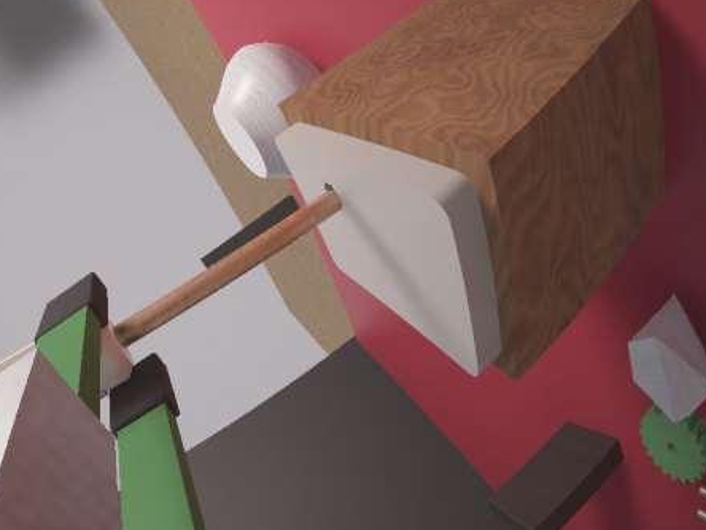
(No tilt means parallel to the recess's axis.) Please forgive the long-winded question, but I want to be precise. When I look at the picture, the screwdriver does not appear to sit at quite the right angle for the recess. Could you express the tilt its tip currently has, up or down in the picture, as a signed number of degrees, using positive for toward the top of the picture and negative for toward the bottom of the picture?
-2.9°
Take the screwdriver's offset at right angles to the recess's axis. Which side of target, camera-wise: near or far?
Near.
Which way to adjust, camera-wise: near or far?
Far.
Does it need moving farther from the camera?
Yes.
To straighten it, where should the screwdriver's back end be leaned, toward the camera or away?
It should be leaned away from the camera.
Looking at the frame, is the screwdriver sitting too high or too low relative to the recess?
Too low
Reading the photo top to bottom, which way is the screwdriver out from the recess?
Toward the bottom
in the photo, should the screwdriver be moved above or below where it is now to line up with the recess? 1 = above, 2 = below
1
